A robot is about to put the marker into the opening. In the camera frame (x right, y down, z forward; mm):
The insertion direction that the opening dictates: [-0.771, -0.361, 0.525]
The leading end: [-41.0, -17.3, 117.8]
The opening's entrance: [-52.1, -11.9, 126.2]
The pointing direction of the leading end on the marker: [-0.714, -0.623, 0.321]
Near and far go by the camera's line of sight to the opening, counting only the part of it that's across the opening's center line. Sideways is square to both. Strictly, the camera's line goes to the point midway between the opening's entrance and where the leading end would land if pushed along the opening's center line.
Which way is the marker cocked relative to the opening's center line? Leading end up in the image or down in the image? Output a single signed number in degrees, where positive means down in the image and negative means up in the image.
-14

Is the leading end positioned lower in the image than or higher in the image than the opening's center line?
Higher

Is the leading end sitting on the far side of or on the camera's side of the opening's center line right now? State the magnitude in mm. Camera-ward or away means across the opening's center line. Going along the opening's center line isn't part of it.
Camera's side, 3.9 mm

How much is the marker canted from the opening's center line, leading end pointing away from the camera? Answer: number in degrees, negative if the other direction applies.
-13
